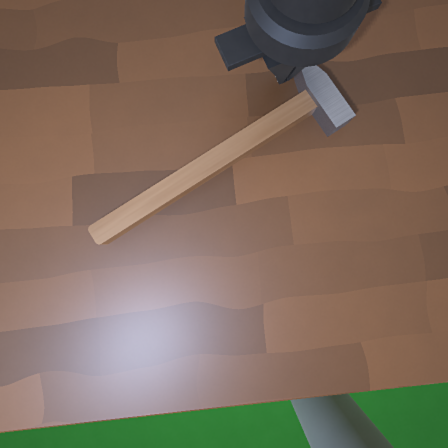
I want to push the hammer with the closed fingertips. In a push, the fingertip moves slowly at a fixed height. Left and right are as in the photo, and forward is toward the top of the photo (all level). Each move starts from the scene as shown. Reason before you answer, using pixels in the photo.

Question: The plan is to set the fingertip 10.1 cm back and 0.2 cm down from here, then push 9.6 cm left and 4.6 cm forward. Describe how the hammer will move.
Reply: Center of mass: [302, 108]
Path: [281, 187] to [172, 136]
Looking along the push, its line passes 7.1 cm left of the center of mass.
Pushing on the left turns it clockwise.
Answer: It slides, and turns clockwise by about 25° (seen from above).

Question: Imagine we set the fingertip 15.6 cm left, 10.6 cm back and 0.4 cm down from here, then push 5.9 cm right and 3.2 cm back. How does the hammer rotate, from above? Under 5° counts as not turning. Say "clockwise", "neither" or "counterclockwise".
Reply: Center of mass: [302, 108]
Path: [103, 192] to [170, 228]
Looking along the push, its line passes 14.8 cm right of the center of mass.
Pushing on the right turns it counterclockwise.
Answer: counterclockwise

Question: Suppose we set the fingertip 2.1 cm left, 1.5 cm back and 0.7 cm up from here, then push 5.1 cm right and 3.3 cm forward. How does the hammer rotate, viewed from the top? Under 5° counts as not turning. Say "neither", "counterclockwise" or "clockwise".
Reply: Center of mass: [302, 108]
Path: [258, 85] to [316, 49]
Looking along the push, its line passes 3.6 cm left of the center of mass.
Pushing on the left turns it clockwise.
Answer: clockwise

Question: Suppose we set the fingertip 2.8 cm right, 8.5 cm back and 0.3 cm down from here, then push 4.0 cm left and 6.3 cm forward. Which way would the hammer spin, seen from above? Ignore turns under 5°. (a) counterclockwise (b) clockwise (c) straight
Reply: Center of mass: [302, 108]
Path: [312, 169] to [266, 100]
Looking along the push, its line passes 2.1 cm left of the center of mass.
Pushing on the left turns it clockwise.
Answer: b

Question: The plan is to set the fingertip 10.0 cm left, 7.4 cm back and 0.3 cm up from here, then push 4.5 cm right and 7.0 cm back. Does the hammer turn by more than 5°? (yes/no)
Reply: Center of mass: [302, 108]
Path: [166, 154] to [218, 235]
Looking along the push, its line passes 12.3 cm right of the center of mass.
Pushing on the right turns it counterclockwise.
Answer: yes

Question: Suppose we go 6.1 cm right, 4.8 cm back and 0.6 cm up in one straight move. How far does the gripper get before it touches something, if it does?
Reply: Path of the gripper's tip: [280, 75] to [352, 123]
Height above the table: 0.8 cm to 1.4 cm
After 0.6 cm, a finger hits the hammer at [303, 76].
Answer: About 0.6 cm
